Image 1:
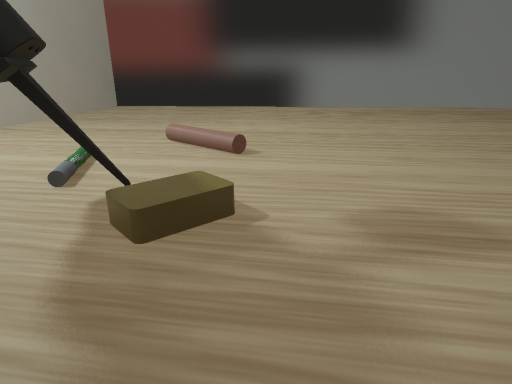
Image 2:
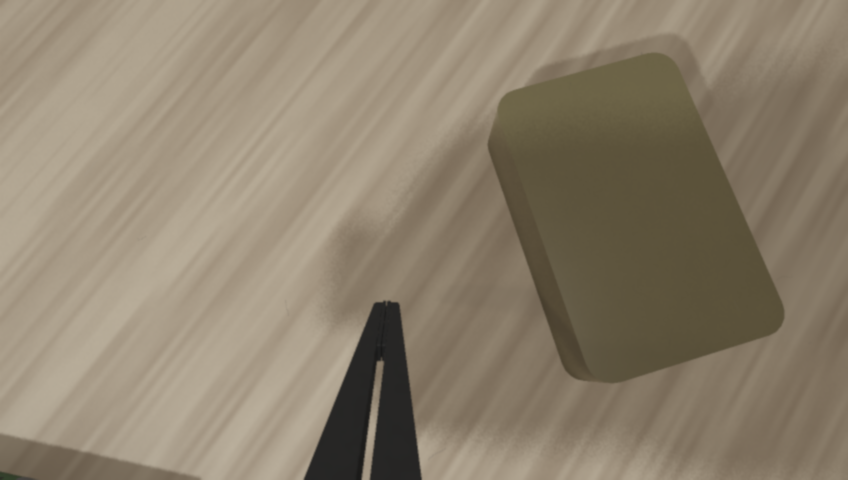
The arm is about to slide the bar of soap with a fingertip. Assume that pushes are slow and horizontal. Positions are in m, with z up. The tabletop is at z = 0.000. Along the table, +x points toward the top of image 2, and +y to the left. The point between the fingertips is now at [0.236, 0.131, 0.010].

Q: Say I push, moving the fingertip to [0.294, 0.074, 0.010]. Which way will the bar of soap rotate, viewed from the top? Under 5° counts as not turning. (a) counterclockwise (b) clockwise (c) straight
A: b

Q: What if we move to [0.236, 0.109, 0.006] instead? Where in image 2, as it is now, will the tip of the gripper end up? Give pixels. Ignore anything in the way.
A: [466, 309]

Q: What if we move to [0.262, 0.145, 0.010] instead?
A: [340, 217]
